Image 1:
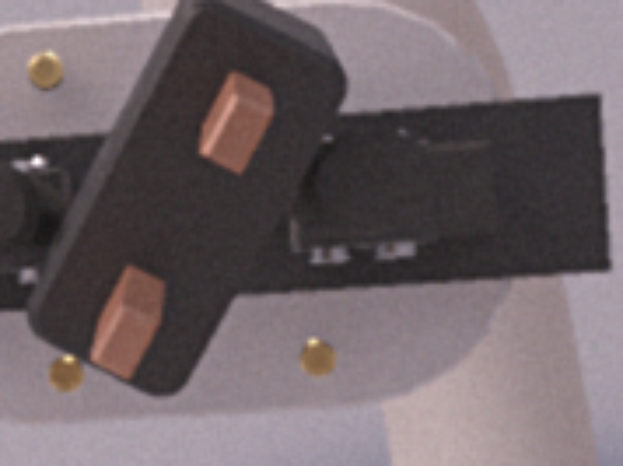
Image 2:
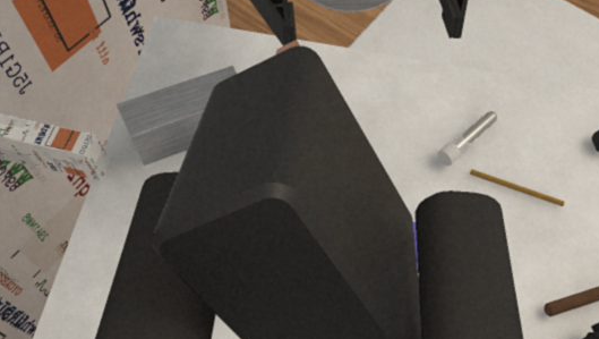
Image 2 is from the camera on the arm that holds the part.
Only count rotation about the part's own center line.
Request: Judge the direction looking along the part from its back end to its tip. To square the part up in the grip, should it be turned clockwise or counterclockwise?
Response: Clockwise
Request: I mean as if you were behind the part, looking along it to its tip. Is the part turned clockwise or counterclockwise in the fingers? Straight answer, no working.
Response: Counterclockwise
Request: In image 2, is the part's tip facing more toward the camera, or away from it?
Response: Away
